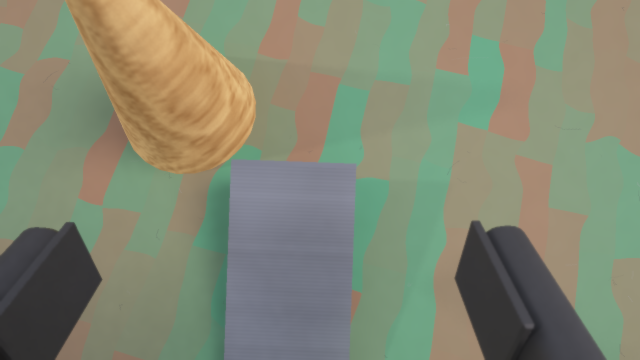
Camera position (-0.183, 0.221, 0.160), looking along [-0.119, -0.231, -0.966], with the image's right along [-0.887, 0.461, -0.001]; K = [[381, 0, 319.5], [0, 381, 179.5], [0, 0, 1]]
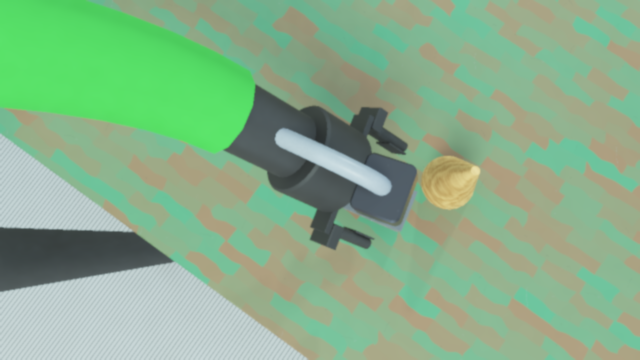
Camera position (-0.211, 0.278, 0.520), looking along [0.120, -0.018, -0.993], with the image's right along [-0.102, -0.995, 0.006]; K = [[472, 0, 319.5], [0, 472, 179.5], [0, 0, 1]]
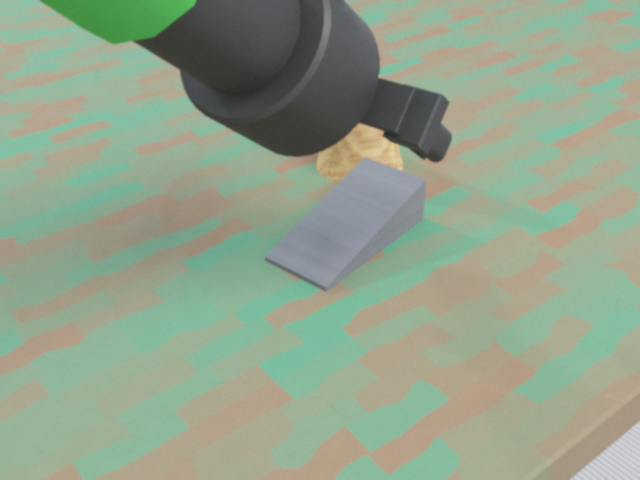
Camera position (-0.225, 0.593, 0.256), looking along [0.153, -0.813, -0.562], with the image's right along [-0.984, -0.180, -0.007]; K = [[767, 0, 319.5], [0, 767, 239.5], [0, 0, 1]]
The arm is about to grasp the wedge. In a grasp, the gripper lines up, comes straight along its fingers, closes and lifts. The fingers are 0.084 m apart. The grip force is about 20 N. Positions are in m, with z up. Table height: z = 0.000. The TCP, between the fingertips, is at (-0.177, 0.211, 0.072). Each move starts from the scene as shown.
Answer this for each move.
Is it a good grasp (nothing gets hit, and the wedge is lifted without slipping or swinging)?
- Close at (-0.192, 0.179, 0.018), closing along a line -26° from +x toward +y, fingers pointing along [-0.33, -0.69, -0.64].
Yes.
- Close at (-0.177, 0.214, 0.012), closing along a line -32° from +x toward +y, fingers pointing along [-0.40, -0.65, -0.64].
Yes.
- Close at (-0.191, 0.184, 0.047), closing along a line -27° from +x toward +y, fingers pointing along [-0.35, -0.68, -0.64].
No.
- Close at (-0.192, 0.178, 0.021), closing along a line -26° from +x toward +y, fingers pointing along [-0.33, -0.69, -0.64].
Yes.
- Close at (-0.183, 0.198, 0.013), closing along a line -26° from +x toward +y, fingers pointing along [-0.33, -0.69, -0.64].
Yes.
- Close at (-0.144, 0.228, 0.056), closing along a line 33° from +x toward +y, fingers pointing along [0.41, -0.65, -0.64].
No.
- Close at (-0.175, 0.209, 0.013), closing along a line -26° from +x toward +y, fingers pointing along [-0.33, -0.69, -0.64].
Yes.
